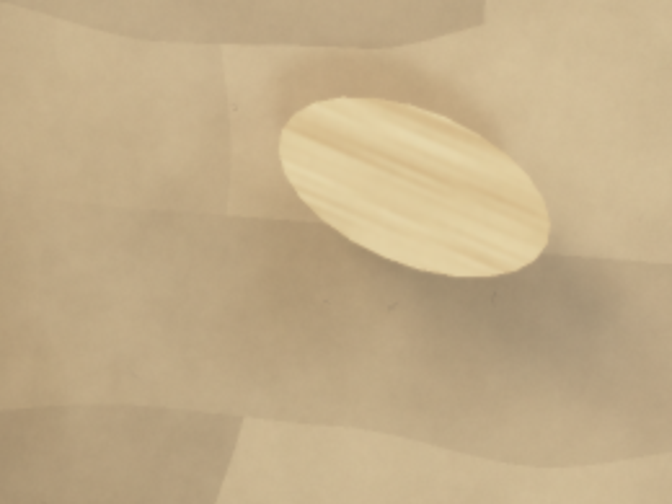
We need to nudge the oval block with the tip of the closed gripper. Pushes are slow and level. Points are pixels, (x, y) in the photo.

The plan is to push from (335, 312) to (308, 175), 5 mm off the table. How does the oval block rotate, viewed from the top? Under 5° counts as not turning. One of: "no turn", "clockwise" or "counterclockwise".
clockwise

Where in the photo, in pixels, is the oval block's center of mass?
(411, 186)
